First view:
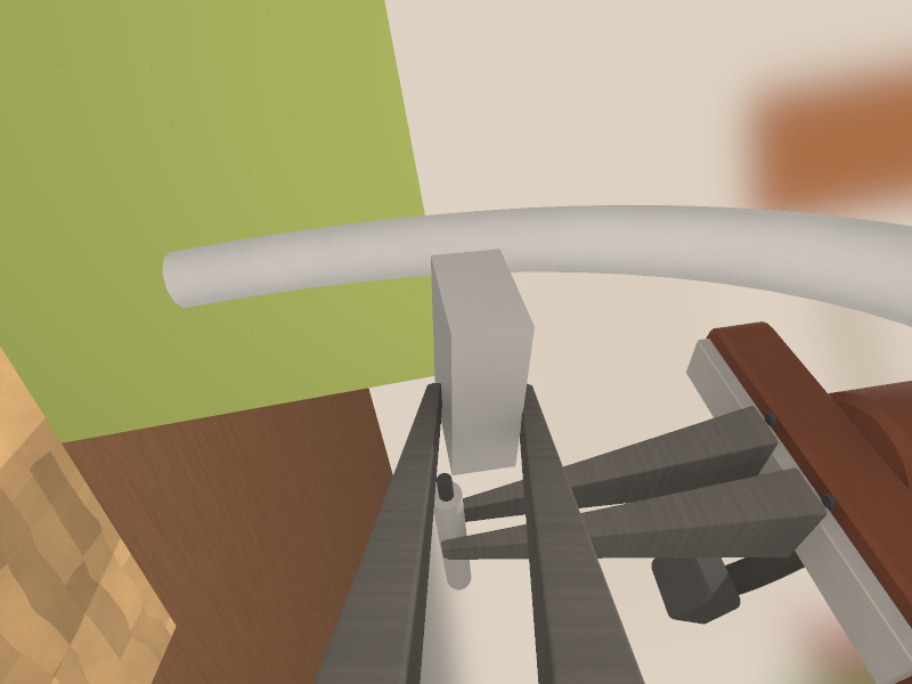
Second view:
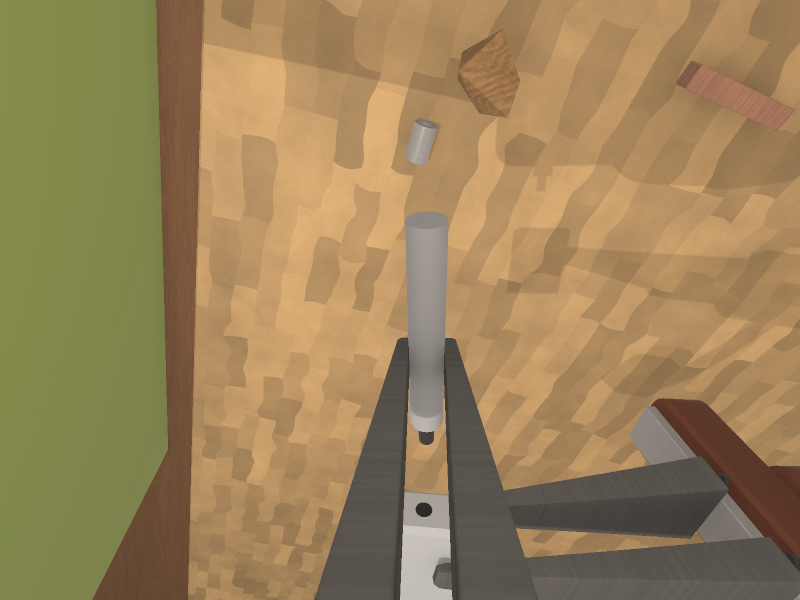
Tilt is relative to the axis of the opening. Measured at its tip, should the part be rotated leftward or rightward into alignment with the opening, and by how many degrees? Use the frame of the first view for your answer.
Rightward, 4°

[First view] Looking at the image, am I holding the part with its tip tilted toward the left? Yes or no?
Yes

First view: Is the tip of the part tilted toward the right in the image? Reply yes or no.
no

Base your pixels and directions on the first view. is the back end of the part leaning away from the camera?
yes

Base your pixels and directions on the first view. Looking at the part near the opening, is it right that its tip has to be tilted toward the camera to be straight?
No

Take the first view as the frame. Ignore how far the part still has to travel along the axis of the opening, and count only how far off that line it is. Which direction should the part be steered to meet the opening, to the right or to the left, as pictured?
It should be steered to the right.

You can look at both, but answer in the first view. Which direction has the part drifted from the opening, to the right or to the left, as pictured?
It has drifted to the left.

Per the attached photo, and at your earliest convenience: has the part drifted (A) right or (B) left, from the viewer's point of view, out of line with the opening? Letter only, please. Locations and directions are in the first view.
B

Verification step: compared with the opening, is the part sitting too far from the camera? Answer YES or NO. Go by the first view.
NO
